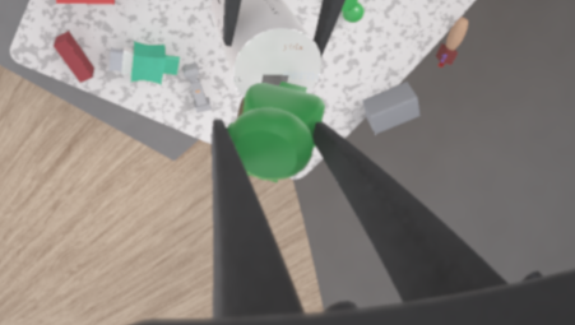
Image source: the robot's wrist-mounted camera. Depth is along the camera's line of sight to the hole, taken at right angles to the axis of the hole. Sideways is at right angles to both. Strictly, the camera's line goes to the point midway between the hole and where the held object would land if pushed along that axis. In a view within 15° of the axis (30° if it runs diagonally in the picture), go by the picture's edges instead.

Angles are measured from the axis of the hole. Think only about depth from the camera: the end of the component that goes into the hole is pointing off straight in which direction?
Away from the camera

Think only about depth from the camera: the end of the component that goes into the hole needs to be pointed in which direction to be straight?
Toward the camera

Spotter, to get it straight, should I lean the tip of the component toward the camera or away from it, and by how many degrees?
Toward the camera, 26°

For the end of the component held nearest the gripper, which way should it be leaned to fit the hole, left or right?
right

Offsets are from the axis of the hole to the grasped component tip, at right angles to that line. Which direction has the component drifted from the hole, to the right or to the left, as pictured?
It has drifted to the right.

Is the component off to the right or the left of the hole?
It's off to the right.

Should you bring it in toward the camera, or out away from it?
In toward the camera
